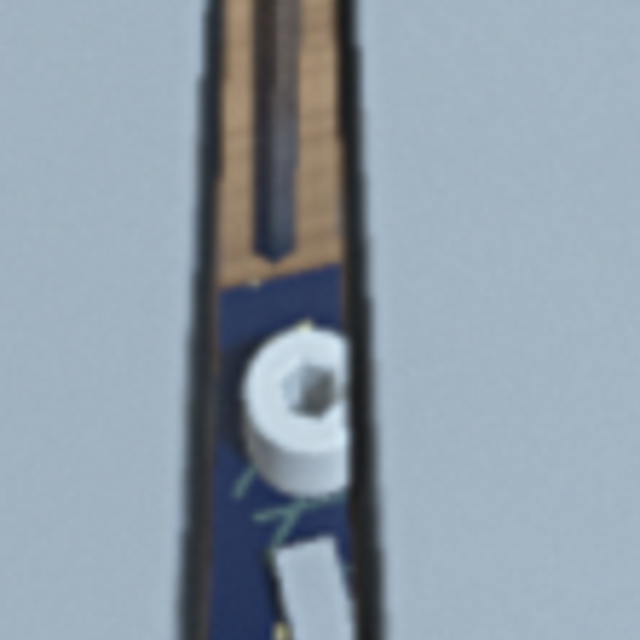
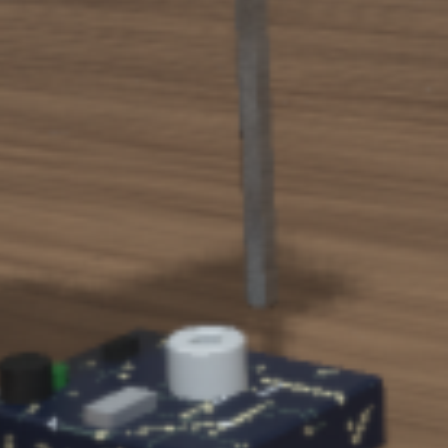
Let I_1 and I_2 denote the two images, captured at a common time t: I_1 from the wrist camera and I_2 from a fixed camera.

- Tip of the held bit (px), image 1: (273, 243)
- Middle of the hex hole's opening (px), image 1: (309, 387)
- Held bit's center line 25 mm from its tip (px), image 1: (275, 43)
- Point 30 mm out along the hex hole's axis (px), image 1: (312, 143)
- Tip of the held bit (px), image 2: (262, 303)
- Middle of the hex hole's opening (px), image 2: (205, 337)
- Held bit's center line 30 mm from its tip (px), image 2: (254, 81)
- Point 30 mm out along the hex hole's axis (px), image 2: (193, 108)
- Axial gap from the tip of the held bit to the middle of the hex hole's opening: 1.1 mm
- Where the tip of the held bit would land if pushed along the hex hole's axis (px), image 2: (263, 311)
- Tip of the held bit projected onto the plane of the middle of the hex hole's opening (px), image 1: (273, 251)
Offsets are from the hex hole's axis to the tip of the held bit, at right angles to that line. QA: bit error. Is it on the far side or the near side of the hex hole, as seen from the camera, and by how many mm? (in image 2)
Far side, 9.6 mm
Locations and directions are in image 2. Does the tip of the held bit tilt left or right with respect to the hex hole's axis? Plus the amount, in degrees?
Left, 0.5°
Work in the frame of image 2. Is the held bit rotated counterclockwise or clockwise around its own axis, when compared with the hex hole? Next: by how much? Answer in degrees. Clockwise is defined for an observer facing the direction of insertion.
Clockwise, 14.0°
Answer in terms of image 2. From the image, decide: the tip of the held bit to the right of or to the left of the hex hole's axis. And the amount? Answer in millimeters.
Right, 7.7 mm
